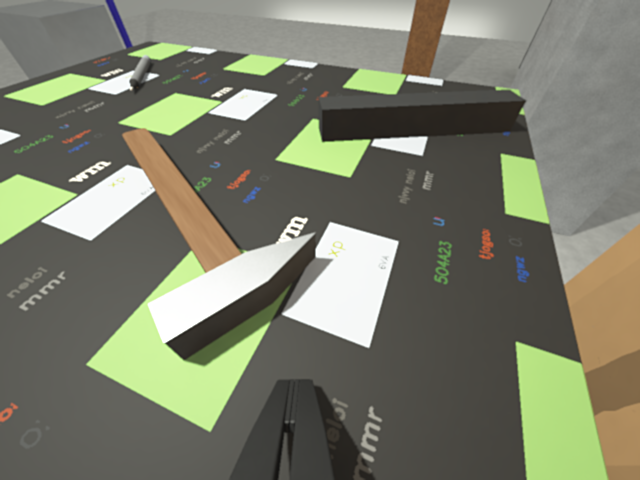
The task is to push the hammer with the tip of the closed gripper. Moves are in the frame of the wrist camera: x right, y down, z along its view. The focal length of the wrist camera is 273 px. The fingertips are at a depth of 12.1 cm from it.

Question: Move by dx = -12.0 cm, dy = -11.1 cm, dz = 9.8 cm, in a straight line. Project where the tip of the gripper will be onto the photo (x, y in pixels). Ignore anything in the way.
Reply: (156, 181)

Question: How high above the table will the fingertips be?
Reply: 0.5 cm

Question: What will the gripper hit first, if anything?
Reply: The hammer
